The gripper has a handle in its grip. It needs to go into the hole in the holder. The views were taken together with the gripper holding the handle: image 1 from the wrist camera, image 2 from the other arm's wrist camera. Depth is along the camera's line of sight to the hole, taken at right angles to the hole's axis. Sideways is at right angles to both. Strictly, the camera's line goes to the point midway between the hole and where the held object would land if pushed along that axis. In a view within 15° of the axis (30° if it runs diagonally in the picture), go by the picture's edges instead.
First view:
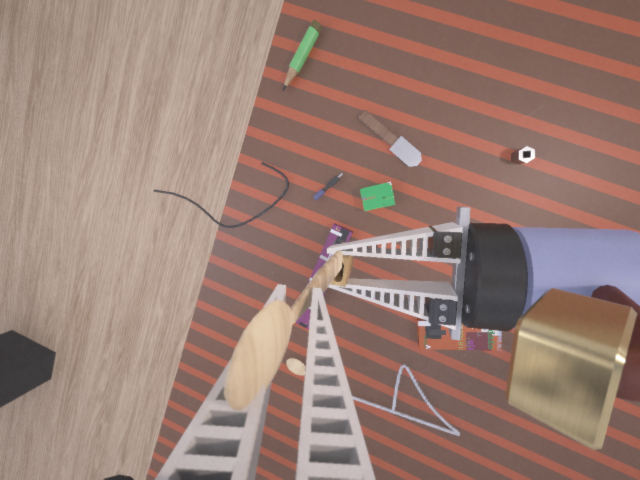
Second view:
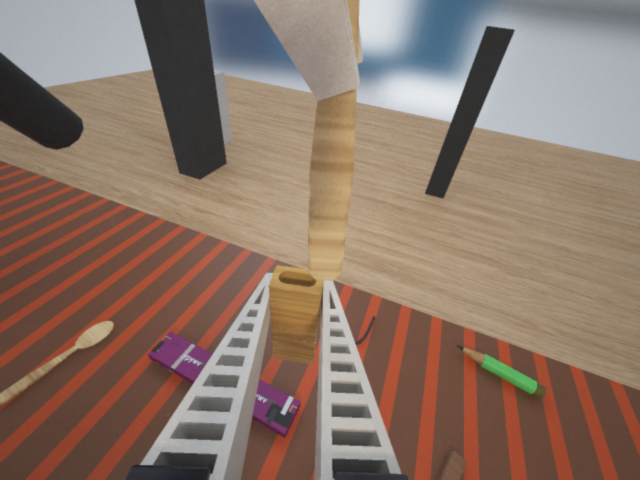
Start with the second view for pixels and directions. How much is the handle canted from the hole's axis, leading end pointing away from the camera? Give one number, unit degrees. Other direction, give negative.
-4.4
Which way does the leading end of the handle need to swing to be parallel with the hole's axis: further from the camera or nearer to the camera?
further
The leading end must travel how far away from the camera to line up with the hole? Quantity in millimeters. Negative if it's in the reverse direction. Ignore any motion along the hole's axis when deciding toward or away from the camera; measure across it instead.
1.5
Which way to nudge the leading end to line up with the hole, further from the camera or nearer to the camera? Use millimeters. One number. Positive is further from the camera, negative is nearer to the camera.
1.5
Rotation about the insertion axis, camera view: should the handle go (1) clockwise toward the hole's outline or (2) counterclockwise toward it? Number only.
1
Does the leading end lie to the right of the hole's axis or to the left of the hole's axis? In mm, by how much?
10.6 mm right
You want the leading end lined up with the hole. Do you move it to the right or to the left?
left
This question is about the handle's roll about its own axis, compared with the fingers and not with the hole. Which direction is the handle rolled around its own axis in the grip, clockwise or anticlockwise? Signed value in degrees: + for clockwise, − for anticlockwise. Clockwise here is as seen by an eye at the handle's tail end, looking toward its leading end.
-5.7
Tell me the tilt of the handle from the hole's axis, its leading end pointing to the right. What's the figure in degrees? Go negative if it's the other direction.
1.6
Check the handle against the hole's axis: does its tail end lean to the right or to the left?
left
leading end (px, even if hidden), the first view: x=340, y=258
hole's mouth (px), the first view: x=338, y=271
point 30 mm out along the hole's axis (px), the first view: x=331, y=285
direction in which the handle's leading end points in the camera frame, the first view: [0.26, -0.18, 0.95]
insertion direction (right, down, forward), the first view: [0.18, -0.16, 0.97]
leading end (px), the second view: x=323, y=277
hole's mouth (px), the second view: x=297, y=278
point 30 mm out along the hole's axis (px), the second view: x=299, y=220
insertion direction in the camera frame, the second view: [-0.09, 0.77, 0.64]
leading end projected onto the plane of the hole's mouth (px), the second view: x=323, y=283
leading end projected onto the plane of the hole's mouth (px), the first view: x=340, y=257
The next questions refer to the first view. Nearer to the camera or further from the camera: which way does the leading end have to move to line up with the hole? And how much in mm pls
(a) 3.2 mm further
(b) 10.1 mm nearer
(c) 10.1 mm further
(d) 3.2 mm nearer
c
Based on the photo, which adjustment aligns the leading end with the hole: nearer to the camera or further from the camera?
further
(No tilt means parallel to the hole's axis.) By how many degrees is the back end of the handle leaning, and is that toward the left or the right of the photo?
3.2°, toward the left.
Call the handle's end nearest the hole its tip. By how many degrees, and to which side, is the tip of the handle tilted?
3.2° to the right
